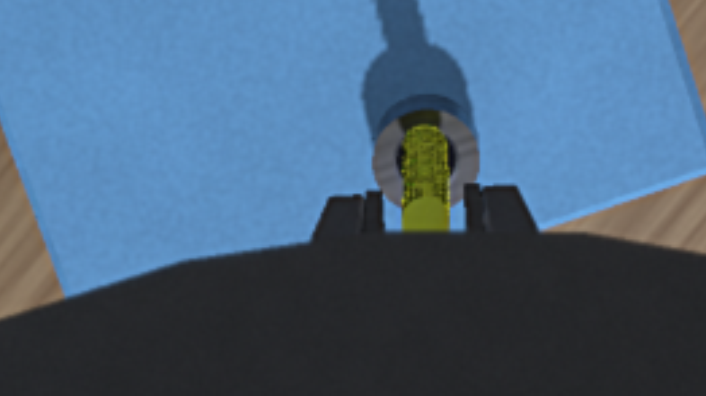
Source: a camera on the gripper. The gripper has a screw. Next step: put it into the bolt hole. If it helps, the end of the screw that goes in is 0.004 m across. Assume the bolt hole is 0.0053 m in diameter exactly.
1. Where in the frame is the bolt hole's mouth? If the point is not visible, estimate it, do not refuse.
(426, 161)

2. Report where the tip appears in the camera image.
(424, 144)

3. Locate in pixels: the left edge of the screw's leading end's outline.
(402, 144)

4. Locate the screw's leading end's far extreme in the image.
(425, 164)

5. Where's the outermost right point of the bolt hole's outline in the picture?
(456, 161)

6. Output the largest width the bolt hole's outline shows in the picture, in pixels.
60

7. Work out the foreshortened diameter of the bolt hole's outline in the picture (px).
58

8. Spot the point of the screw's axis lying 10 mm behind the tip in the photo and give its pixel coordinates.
(425, 201)

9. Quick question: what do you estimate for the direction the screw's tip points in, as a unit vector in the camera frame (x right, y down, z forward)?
[-0.08, -0.27, 0.96]

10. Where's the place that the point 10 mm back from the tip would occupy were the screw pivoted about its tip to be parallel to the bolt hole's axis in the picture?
(425, 180)

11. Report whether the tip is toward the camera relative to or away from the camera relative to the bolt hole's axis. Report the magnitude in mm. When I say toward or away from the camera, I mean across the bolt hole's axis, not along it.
2 mm toward

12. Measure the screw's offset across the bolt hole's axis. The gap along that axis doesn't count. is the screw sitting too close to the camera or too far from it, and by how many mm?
too close to the camera, 2 mm

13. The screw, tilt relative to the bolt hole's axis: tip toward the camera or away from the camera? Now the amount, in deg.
10° toward

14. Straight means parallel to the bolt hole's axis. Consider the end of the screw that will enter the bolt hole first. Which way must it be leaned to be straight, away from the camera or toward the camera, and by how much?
Away from the camera, 10°
